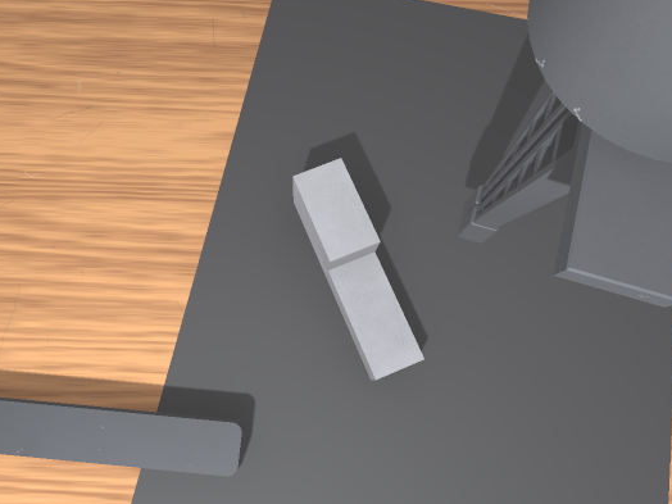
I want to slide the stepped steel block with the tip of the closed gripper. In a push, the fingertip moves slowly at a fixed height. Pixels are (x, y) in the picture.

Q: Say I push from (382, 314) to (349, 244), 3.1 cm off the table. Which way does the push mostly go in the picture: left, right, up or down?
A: up

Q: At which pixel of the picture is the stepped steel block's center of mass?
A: (348, 256)

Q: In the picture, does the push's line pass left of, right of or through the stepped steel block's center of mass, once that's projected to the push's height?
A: Through it

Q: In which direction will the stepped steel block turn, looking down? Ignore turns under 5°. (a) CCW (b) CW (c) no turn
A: c
